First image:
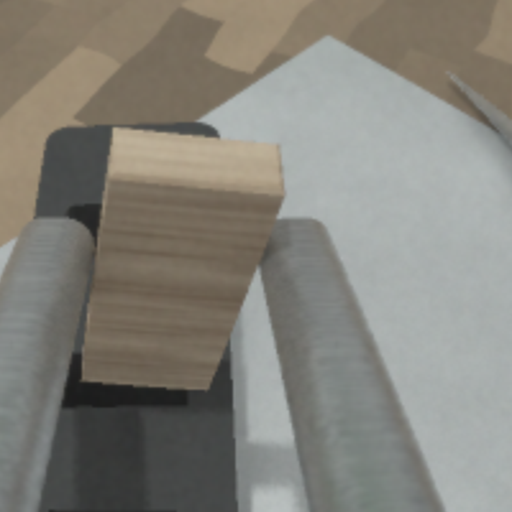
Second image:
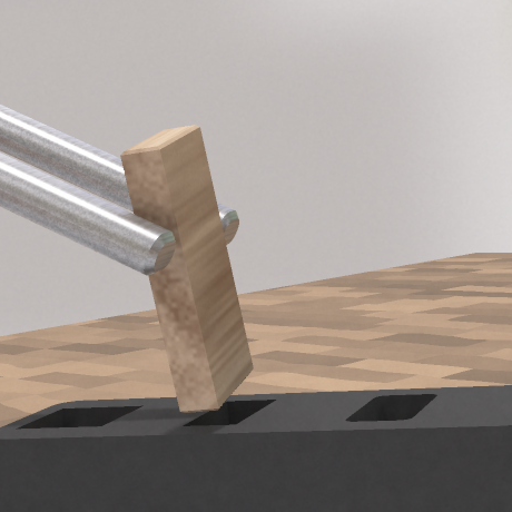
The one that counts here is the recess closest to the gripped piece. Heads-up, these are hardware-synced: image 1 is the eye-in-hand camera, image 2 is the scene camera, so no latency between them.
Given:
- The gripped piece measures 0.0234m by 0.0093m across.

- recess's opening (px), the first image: (118, 380)
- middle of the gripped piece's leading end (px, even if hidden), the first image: (145, 366)
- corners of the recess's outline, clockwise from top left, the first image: (51, 352), (188, 351), (188, 408), (46, 408)
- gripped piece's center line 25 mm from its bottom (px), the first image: (163, 296)
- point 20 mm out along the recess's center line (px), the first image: (106, 324)
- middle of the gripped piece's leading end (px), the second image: (218, 392)
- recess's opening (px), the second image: (231, 412)
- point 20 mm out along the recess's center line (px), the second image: (223, 327)
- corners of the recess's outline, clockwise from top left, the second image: (181, 426), (227, 401), (277, 399), (235, 424)
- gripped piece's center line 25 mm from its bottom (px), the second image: (195, 288)
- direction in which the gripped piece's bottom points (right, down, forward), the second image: [0.19, 0.96, 0.19]
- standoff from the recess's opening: 5.9 mm
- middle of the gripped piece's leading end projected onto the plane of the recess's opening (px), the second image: (221, 417)
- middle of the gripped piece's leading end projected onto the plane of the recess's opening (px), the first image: (147, 381)
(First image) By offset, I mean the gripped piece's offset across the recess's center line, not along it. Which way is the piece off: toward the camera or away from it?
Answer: Toward the camera, 1.3 mm.
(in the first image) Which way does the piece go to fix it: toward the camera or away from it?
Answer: Away from the camera, 1.3 mm.
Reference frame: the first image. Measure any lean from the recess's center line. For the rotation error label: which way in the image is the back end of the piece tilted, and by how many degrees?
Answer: Right, 11°
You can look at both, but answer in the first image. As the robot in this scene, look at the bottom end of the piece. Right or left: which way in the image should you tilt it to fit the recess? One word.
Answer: right
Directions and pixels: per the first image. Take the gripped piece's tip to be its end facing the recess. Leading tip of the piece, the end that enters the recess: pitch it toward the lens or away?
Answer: Toward the lens
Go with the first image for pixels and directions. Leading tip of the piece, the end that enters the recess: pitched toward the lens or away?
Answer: Away
